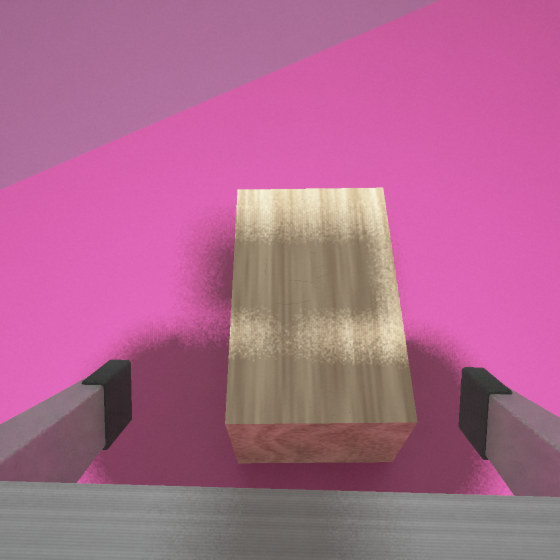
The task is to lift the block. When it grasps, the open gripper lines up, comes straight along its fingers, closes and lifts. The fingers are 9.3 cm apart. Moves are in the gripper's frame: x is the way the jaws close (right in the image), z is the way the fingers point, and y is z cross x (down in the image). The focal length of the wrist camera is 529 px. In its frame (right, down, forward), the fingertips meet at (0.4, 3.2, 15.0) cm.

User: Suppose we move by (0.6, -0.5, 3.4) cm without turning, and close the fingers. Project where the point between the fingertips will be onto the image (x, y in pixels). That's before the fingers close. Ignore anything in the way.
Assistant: (311, 346)

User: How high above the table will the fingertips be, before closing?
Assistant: 6.2 cm

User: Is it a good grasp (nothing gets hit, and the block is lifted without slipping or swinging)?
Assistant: No.
